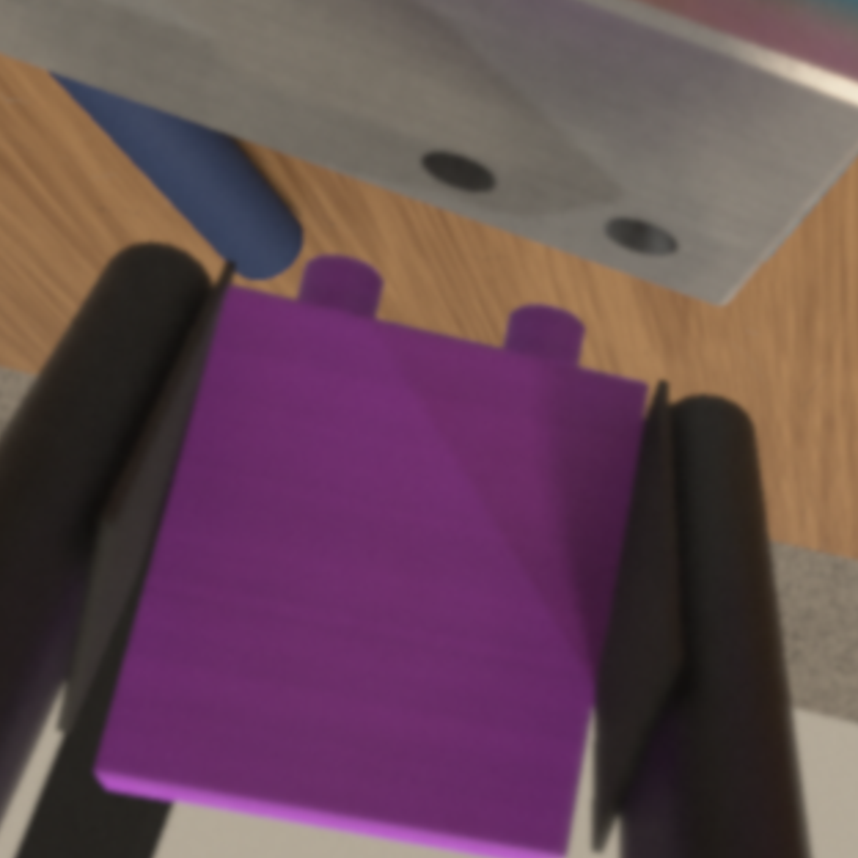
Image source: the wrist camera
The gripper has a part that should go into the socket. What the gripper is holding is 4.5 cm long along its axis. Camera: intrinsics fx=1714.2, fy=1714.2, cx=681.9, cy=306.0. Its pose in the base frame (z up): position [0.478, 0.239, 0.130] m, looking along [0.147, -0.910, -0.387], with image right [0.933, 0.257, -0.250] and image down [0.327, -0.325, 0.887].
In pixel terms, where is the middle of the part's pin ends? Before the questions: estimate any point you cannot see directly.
(448, 292)
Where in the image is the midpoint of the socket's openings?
(550, 204)
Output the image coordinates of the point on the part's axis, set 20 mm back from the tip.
(398, 515)
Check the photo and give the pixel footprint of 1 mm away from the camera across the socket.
4.5
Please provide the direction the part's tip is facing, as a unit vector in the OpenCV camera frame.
[0.16, -0.92, 0.36]
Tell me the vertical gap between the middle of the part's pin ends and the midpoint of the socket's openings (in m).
0.0135 m
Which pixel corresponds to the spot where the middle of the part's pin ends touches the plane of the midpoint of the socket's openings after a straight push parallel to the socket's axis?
(494, 159)
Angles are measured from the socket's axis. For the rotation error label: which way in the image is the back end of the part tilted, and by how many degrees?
Right, 5.8°
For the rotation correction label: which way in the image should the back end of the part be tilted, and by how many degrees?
Left, 5.8°
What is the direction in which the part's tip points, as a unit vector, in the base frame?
[-0.10, 0.01, -0.99]
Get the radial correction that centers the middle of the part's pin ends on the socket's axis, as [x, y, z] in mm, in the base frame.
[6.3, -5.2, 0.0]
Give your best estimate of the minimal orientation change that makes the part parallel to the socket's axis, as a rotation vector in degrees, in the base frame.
[0, -6, 0]
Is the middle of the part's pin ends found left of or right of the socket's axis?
left
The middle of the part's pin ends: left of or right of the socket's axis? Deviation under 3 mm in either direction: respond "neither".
left
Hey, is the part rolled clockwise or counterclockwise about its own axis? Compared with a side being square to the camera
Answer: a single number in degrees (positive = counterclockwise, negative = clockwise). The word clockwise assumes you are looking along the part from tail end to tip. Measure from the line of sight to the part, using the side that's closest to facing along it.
-3.2
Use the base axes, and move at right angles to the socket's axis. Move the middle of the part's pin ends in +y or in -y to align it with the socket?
-y
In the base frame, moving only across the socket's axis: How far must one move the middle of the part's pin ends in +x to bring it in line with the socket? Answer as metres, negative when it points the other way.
0.0063
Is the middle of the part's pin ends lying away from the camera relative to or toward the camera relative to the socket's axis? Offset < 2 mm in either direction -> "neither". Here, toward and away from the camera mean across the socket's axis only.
toward
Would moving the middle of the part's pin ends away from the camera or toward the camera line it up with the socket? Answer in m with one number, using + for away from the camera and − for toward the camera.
0.0055
